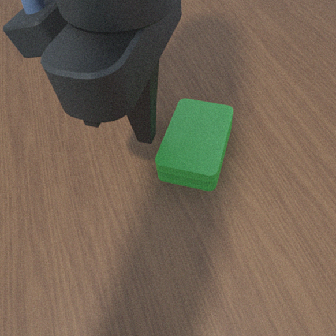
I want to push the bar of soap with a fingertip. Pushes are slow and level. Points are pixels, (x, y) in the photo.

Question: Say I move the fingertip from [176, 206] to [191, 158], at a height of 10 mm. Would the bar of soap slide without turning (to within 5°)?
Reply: Yes
